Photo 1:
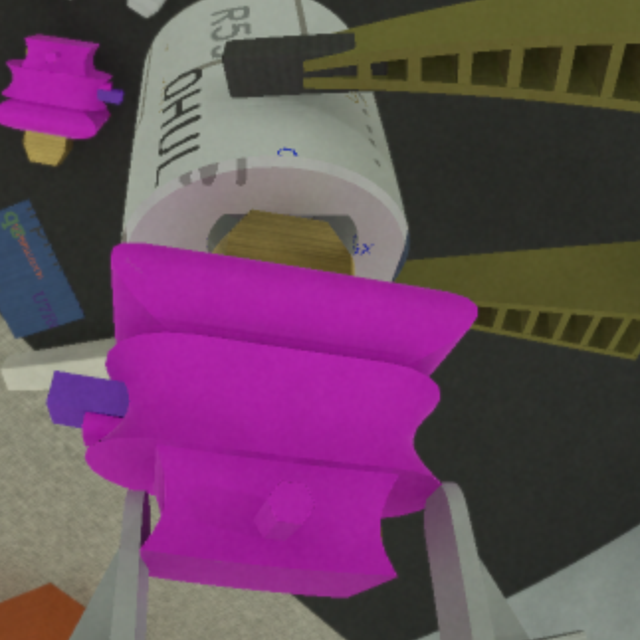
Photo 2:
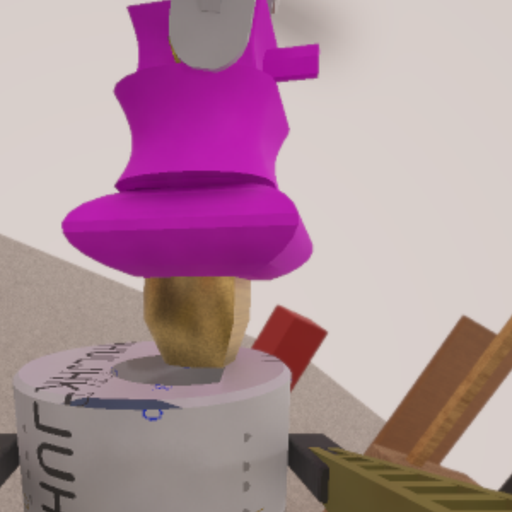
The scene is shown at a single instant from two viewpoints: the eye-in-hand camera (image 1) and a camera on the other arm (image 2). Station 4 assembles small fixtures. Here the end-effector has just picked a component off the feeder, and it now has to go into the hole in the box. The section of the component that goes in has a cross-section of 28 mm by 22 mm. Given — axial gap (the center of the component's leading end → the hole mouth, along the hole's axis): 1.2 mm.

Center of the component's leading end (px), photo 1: (284, 232)
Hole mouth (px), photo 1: (282, 245)
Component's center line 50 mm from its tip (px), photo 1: (267, 472)
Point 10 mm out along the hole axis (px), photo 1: (285, 284)
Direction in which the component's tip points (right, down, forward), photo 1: [0.11, -0.82, 0.56]
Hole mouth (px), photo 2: (180, 367)
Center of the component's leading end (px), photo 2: (205, 363)
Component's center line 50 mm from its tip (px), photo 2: (210, 127)
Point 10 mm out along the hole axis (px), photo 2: (179, 324)
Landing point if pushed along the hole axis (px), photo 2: (205, 368)
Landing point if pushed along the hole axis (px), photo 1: (284, 228)
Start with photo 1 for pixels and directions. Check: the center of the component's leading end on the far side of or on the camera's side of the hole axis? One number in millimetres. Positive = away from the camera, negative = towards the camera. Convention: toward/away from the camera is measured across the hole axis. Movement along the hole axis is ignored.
-5.7
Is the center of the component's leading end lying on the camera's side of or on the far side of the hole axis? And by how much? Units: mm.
Camera's side, 5.7 mm
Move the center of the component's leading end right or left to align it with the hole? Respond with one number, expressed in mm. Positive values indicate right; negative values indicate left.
-0.6
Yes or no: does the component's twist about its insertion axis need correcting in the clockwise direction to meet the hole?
No
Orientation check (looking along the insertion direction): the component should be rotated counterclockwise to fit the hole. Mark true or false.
True
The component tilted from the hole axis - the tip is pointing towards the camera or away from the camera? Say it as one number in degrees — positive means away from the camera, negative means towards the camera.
1.3
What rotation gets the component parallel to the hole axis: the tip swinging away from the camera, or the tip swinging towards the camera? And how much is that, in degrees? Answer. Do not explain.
Towards, 1.3 deg
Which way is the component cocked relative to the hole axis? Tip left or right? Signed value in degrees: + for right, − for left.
6.3
